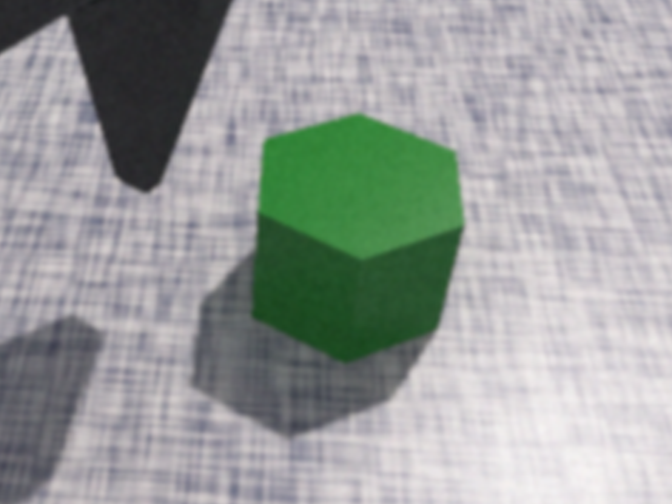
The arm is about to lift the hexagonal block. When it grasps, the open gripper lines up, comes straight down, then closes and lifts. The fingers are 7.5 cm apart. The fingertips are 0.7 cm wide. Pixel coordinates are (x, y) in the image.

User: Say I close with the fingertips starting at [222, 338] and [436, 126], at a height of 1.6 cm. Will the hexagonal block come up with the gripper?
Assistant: Yes.
